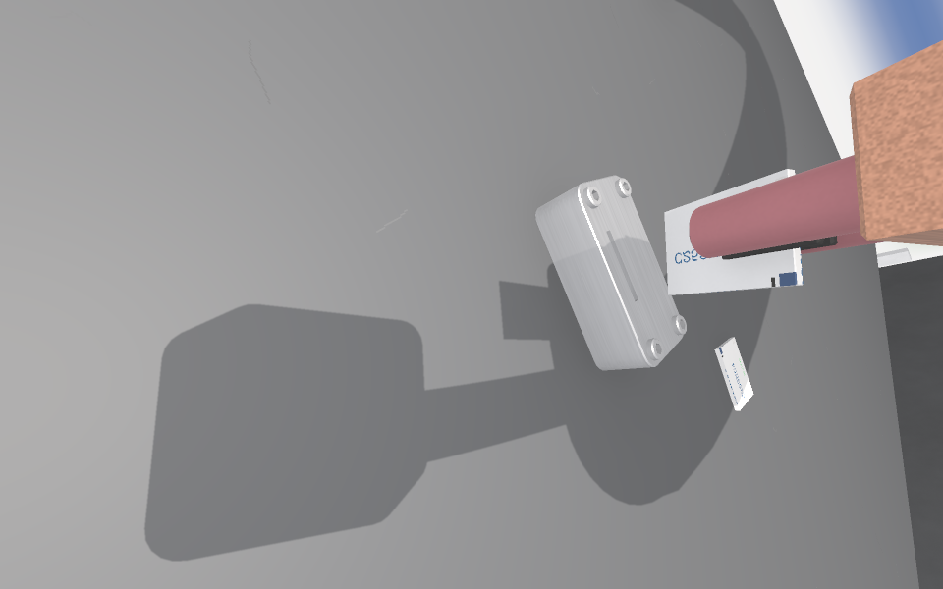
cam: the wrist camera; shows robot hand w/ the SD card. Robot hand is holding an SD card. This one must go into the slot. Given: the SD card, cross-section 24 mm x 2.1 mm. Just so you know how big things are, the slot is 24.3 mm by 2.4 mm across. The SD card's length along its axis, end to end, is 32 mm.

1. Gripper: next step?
Swing the SD card's rear end 4 degrees toward the top of the picture and 21 degrees further from the camera, pivoting on its leading end. Roll it 22 degrees anticlockwise, as seen from its rear end. Move the SD card 1 mm toward the top of the picture and 1 mm further from the camera. Then push it straight in.
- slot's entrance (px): (622,265)
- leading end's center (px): (668,253)
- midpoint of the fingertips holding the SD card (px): (728,235)
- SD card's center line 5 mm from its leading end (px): (683,250)
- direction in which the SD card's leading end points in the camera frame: [-0.29, 0.07, 0.95]
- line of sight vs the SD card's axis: 46 degrees
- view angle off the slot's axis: 61 degrees
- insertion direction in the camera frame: [-0.58, 0.22, 0.78]
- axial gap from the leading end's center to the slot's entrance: 15 mm
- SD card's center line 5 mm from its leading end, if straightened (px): (686,248)
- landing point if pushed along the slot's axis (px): (622,268)
